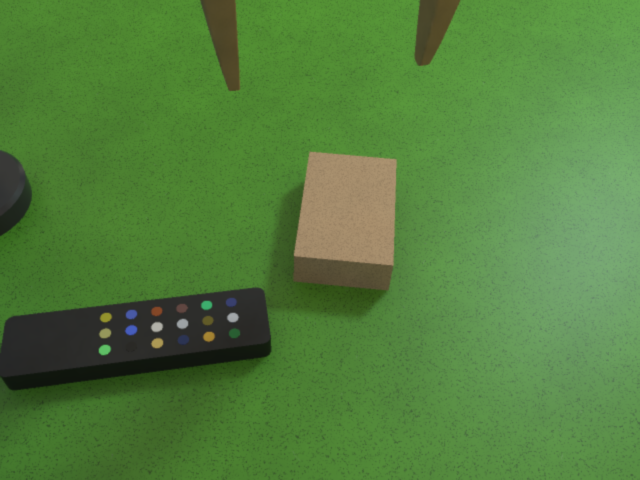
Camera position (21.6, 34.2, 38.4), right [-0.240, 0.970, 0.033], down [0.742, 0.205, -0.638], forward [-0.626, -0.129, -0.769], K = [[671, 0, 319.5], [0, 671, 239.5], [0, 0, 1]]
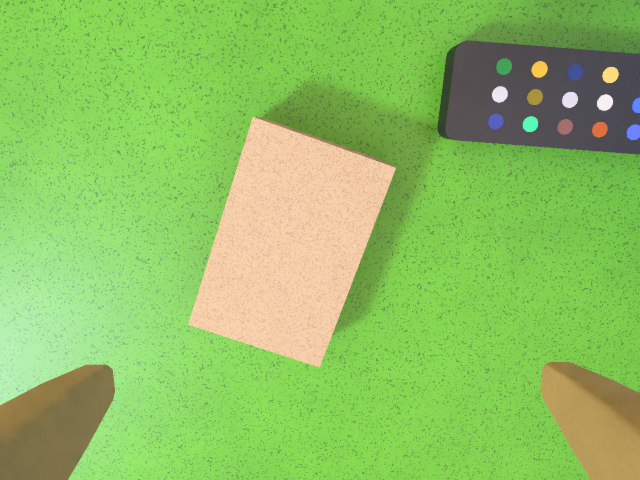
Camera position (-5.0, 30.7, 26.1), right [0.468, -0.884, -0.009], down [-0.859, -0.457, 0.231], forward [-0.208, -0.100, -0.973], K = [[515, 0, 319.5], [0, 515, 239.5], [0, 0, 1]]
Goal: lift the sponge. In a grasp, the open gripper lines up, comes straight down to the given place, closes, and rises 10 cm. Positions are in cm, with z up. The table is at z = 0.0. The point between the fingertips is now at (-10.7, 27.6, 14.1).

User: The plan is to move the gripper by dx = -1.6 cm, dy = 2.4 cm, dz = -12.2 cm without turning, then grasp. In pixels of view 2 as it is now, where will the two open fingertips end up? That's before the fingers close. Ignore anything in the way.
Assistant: (155, 261) and (379, 260)

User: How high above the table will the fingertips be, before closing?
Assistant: 1.9 cm

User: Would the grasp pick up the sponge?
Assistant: Yes.

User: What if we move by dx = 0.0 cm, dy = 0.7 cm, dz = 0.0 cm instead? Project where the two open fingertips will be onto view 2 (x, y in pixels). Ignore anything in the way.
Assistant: (90, 369) and (519, 367)
